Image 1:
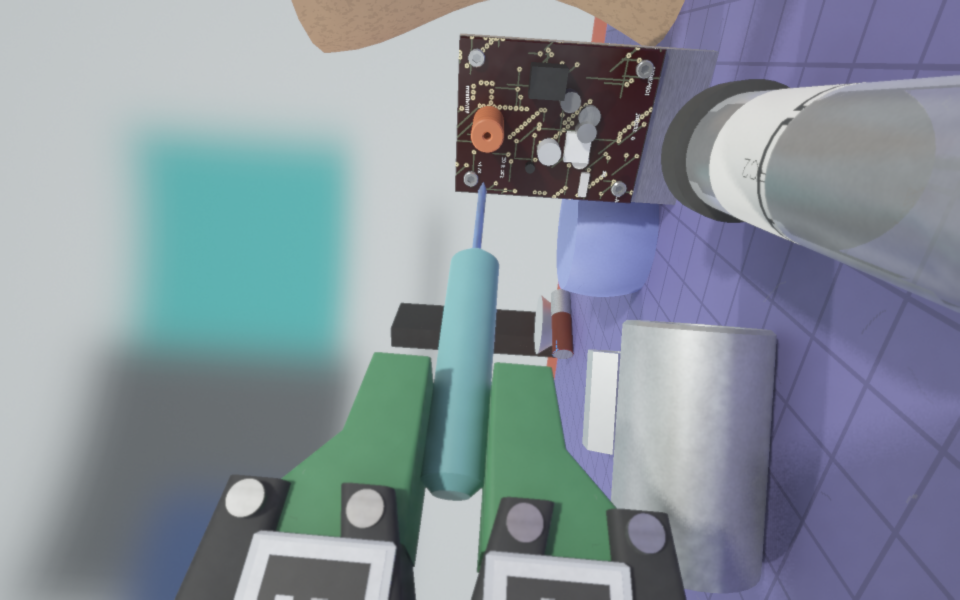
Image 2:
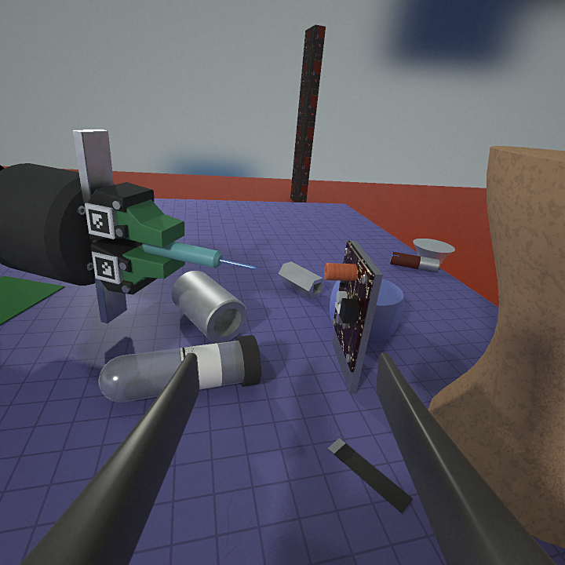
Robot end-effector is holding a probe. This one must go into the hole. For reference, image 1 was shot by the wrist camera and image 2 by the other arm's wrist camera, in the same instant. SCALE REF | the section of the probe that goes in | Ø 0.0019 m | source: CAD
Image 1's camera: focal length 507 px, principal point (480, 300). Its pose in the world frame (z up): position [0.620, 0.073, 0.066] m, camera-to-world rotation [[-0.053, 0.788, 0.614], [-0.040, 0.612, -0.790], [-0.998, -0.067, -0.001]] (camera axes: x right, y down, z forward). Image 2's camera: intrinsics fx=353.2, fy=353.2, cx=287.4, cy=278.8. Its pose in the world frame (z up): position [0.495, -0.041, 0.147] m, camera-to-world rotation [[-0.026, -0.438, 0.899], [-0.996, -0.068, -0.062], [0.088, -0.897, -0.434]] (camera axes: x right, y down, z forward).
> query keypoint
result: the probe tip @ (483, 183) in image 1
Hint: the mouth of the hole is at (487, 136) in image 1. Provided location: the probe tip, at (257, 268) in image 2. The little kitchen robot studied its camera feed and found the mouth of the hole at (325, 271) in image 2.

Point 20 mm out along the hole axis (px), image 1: (485, 158)
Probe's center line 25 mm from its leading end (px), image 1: (474, 267)
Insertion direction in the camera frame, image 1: [0.04, -0.55, 0.83]
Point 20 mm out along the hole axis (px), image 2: (290, 270)
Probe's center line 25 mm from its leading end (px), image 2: (215, 259)
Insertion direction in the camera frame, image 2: [0.99, 0.04, 0.13]
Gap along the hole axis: 38 mm
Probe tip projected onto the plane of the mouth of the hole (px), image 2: (325, 271)
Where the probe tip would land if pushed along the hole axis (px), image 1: (487, 136)

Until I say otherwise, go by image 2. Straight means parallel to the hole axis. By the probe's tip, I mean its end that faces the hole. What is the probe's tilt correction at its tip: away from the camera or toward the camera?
The tip needs 19° away from the camera.

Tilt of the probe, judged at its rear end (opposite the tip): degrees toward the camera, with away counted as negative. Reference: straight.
-19°

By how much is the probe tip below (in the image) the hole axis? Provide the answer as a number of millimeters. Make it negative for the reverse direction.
0

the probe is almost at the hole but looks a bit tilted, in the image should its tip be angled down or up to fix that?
its tip should be angled up.

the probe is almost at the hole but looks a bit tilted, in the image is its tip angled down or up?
its tip is angled down.

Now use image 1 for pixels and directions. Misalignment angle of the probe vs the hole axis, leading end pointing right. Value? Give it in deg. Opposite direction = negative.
+1

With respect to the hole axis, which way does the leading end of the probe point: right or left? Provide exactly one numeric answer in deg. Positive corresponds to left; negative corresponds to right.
-1
